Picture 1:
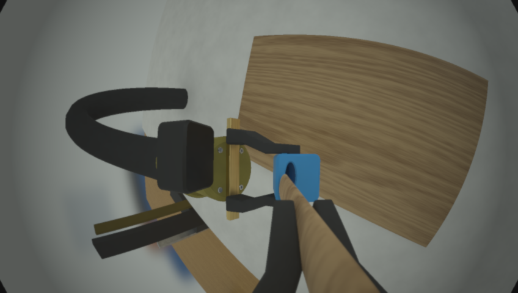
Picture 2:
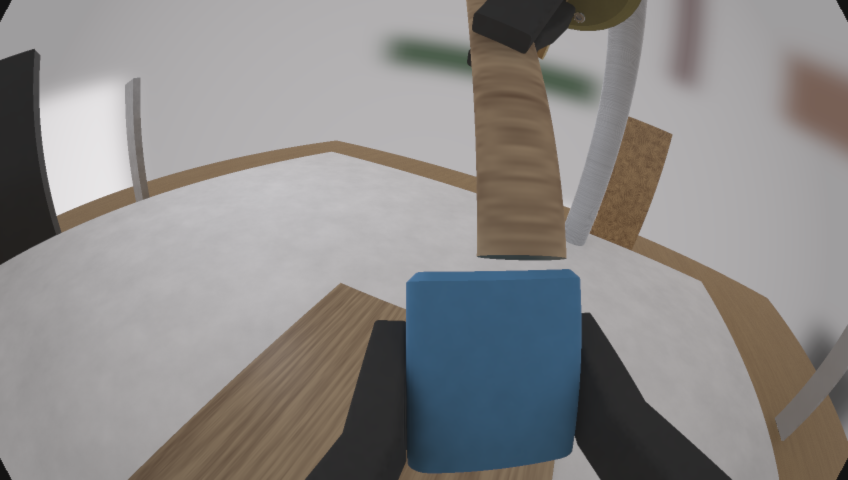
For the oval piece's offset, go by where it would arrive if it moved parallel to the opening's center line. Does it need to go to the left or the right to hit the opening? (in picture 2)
left

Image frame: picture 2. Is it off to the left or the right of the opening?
right

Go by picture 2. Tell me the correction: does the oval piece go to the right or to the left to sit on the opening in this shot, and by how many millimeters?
To the left, 7 millimeters

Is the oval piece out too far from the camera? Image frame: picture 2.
No

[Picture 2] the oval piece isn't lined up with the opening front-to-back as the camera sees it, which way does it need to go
back, away from the camera

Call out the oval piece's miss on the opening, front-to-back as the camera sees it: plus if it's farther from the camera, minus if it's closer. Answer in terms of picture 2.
-2 mm

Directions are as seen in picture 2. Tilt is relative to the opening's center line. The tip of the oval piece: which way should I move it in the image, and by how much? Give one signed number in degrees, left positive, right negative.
-2°
